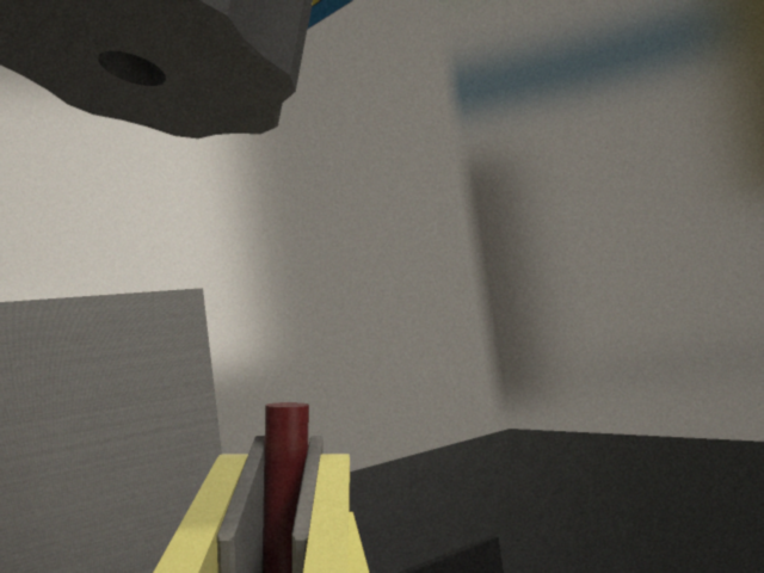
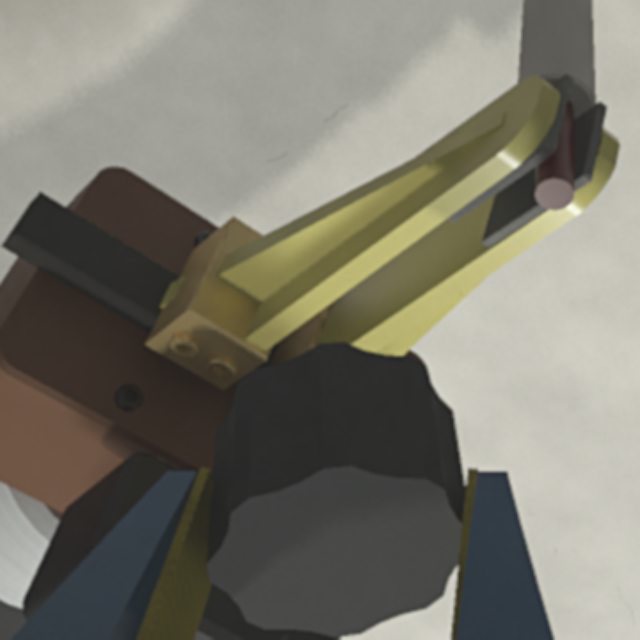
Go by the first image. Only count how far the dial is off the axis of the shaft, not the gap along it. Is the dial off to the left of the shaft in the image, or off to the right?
It's off to the left.
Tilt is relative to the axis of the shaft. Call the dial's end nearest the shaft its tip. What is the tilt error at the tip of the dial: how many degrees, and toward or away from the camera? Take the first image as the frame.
6° toward the camera
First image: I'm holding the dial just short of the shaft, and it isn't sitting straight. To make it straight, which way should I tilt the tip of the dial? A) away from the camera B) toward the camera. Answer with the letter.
A
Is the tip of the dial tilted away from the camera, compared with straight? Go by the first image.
No
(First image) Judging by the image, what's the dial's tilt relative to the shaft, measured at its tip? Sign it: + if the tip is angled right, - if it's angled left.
-9°
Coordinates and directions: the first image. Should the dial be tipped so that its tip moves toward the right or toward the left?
Its tip should move toward the right.
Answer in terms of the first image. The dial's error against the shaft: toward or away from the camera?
Toward
